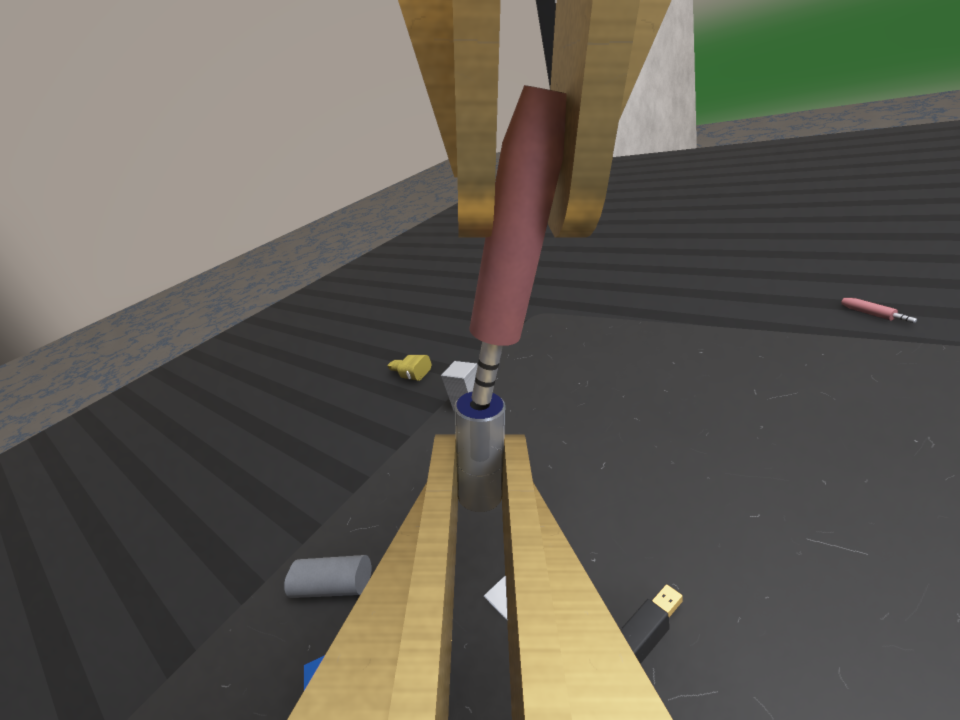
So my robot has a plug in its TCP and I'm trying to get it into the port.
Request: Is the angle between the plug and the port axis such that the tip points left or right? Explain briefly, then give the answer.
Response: Tip at (480, 400)
30 mm back along its center line: (514, 237)
If it were straight, that would be at (480, 235)
The difference has a component of 33.8 px right
At about 6.81 px/mm, that's 33.8 / 6.81 = 5.0 mm
Its tail end leans asin(5.0 / 30) = 10° that way, so its tip points left
Answer: Left
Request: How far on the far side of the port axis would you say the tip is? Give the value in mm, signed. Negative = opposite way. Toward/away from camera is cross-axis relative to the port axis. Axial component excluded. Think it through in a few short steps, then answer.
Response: Tip at (480, 400), port at (480, 404)
Gap along the axis ≈ 9.0 mm
Pushed straight in, it lands at (480, 439)
Its miss has a component of 35.0 px towards the camera
Scale that way ≈ 3.19 px/mm
Offset = 35.0 / 3.19 = 11.0 mm
Answer: -11.0
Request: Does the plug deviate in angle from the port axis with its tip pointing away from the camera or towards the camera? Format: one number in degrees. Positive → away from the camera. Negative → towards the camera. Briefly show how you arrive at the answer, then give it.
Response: If it were straight, the plug would be seen about 54° from end-on
It's seen about 55° from end-on
Its tail end leans 55 - 54 = 1° away from the camera, so its tip points towards the camera
Answer: -1
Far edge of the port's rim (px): (480, 398)
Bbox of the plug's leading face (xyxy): [474, 396, 487, 405]
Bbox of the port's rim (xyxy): [469, 398, 490, 410]
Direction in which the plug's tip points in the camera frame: [-0.17, 0.84, 0.51]
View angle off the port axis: 53°
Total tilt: 10°
